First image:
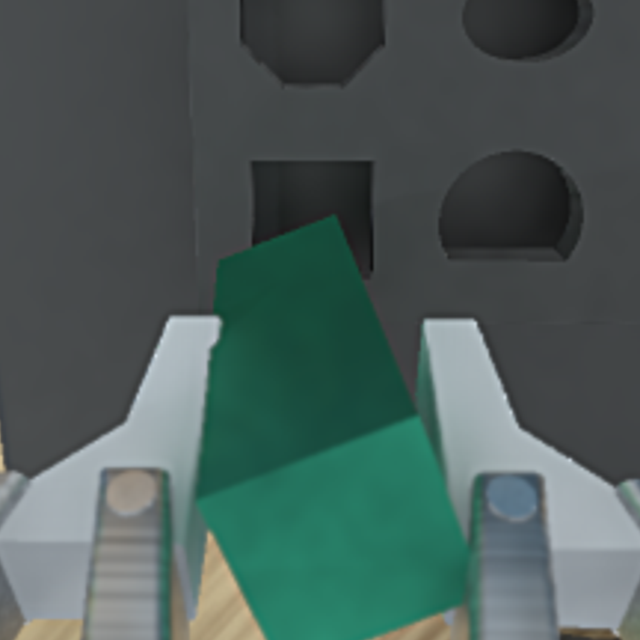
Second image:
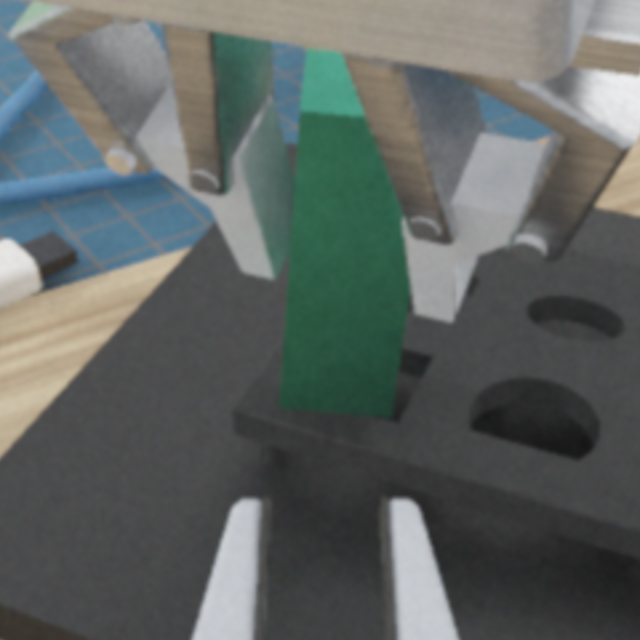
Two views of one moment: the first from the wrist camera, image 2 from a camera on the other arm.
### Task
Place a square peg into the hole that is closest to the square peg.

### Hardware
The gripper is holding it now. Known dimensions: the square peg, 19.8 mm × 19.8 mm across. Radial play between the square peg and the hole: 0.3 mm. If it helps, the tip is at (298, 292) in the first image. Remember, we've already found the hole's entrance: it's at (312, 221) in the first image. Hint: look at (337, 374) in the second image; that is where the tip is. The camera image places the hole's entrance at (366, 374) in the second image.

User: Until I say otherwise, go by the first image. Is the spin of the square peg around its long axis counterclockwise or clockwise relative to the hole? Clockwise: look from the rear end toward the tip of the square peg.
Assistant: Counterclockwise
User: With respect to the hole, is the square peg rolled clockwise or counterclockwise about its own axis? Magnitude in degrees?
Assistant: Counterclockwise, 21 degrees
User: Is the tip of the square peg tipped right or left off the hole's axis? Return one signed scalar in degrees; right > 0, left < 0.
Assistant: -5
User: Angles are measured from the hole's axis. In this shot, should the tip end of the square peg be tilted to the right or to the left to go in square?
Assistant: It should be tilted to the right.
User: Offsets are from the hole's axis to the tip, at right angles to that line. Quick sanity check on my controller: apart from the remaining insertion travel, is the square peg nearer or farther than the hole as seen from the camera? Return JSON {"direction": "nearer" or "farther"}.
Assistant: {"direction": "farther"}
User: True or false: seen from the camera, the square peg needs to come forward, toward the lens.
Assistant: True
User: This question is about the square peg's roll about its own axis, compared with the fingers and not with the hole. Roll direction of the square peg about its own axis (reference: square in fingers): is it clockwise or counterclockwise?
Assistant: Counterclockwise
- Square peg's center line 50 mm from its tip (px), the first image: (334, 480)
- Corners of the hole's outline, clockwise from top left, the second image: (338, 331), (434, 356), (398, 423), (296, 394)
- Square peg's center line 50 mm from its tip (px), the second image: (363, 140)
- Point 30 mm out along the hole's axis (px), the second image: (369, 247)
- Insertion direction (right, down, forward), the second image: [0.01, 0.81, 0.59]
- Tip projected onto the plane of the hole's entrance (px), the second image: (337, 403)
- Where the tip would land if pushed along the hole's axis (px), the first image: (299, 276)
